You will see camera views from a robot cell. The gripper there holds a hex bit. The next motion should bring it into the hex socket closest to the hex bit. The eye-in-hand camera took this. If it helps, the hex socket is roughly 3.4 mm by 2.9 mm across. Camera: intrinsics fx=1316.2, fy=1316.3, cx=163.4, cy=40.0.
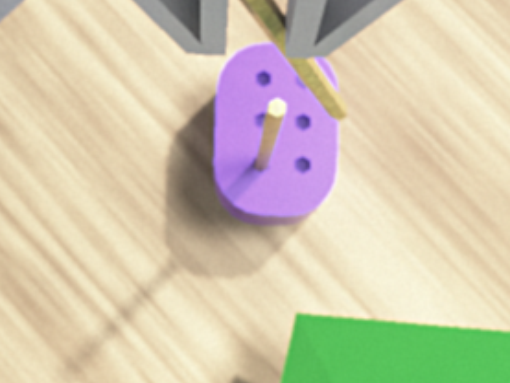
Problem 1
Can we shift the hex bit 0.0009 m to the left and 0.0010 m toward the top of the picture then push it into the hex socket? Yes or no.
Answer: No. Swing the hex bit's top 14 deg to the right and 3 deg toward the bottom of the picture, pivoting on its tip. Then make that move, and guide it straight in.
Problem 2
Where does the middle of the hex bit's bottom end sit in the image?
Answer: [338, 112]
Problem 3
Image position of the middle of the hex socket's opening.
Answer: [302, 164]
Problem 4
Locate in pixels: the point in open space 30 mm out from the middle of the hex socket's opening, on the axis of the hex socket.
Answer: [314, 141]
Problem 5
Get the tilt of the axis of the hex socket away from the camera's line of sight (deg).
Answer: 9
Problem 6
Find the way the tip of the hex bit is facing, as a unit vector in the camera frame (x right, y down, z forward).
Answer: [0.28, 0.27, 0.92]
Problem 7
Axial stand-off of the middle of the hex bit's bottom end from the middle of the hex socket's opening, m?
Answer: Can't tell exactly from nearly end-on: about 0.0600 to 0.0870 m. A look from the side would settle it.
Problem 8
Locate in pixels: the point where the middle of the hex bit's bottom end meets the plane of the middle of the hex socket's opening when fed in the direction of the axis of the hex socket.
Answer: [306, 169]
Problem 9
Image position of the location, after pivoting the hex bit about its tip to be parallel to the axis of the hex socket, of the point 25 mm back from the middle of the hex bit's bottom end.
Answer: [356, 78]
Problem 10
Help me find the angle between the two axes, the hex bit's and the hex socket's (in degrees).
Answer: 15
